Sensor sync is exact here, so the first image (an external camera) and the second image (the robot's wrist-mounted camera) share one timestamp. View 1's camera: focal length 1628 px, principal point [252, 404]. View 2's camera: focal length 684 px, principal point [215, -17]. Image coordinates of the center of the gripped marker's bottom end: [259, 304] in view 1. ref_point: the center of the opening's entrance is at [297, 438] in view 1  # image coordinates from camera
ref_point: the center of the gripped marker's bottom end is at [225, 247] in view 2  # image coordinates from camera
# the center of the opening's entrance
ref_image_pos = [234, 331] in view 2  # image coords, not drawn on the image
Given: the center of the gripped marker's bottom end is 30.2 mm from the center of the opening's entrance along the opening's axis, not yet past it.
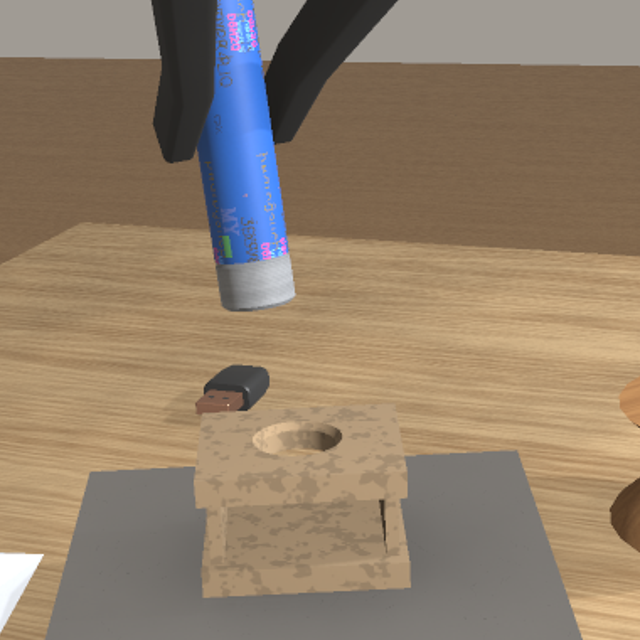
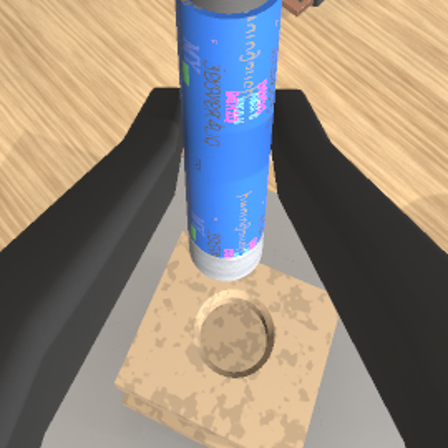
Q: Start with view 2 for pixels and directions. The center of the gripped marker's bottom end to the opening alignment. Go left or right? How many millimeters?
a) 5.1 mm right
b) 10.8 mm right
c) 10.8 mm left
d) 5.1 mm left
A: a
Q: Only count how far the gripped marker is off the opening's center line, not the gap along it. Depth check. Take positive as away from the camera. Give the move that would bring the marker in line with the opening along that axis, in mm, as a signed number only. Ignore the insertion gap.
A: -10.0
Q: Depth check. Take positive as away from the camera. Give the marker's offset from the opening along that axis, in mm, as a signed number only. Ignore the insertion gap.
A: +10.0
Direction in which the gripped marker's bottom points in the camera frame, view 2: [0.00, 0.76, 0.65]
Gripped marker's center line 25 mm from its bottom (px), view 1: [242, 196]
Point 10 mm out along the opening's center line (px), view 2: [236, 321]
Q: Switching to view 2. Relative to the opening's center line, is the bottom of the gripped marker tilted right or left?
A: Right
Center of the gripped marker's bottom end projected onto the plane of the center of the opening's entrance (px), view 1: [266, 425]
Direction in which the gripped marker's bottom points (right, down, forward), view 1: [0.15, 0.96, 0.24]
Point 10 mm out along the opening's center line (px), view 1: [295, 397]
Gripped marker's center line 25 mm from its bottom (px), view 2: [226, 186]
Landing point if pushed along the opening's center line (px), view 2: [221, 288]
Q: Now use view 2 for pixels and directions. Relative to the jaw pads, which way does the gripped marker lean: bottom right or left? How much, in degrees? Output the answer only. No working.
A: 0°
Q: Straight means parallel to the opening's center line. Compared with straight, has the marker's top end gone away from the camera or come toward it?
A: Away
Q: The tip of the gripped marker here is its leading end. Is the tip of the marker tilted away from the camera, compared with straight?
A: No
